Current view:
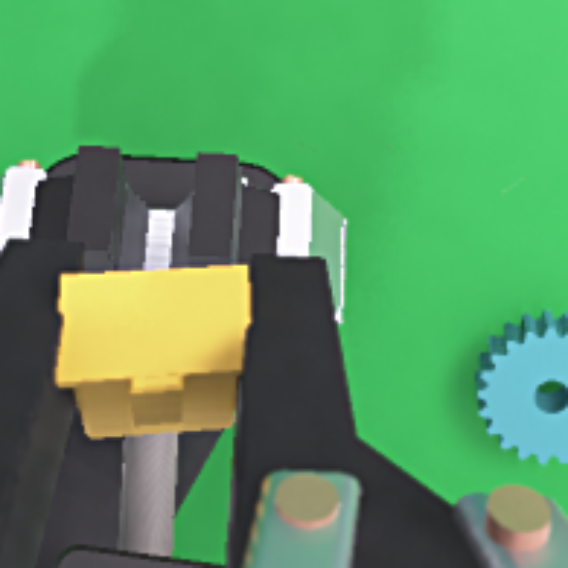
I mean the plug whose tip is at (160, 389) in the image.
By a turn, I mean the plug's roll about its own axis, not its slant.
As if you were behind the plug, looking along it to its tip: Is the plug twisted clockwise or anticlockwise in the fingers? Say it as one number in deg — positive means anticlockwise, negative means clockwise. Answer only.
+7
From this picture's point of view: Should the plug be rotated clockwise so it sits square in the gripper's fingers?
Yes
